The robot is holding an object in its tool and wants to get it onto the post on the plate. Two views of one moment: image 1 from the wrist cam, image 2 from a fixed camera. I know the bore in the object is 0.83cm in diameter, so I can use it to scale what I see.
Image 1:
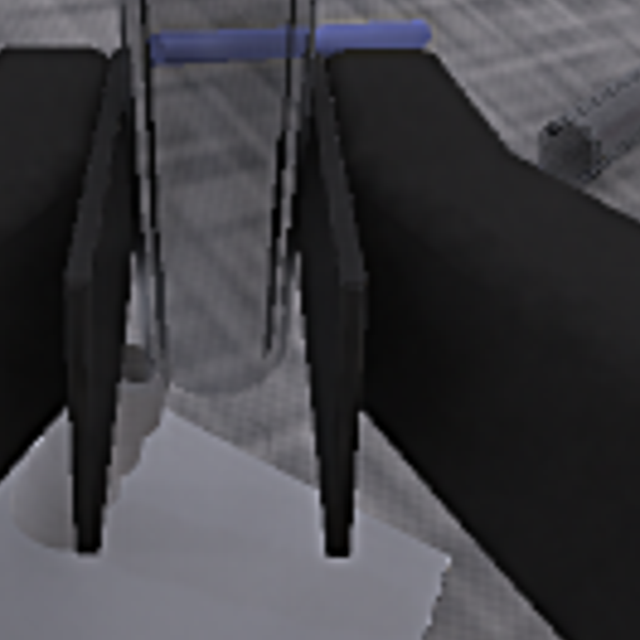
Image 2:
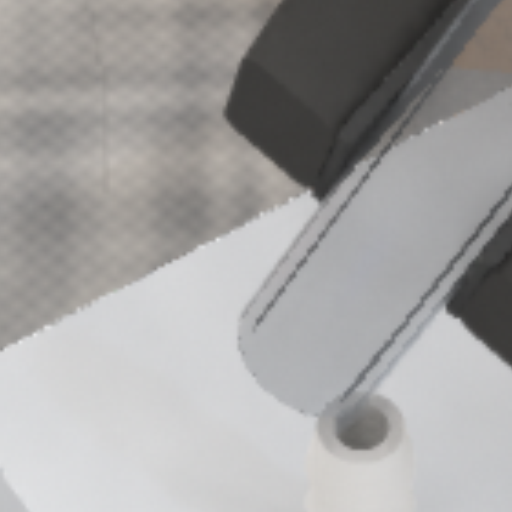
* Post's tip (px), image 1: [132, 363]
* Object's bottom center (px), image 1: [215, 333]
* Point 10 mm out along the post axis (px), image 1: [178, 272]
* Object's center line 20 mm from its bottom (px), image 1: [216, 173]
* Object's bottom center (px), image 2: [306, 354]
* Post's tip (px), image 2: [361, 427]
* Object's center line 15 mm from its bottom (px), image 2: [402, 230]
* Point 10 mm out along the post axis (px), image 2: [361, 341]
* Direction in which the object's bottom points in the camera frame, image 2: [-0.45, 0.47, 0.76]
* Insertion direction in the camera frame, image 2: [-0.02, 0.51, 0.86]
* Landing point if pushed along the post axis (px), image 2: [307, 396]
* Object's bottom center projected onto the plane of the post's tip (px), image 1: [190, 377]
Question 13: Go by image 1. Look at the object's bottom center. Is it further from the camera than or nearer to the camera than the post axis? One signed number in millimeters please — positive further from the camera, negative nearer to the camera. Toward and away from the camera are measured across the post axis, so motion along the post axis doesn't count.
+1.5
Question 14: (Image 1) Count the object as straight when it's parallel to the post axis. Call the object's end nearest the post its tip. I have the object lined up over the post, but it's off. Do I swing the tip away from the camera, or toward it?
Toward the camera.
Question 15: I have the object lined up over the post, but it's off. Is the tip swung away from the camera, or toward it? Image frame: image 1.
Away from the camera.
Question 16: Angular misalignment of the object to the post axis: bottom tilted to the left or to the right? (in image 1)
Right
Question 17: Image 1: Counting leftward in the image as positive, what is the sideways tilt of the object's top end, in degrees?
13.9°
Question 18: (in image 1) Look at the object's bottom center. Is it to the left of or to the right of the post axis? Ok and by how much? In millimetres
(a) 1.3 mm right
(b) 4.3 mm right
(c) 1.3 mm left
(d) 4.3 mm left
b
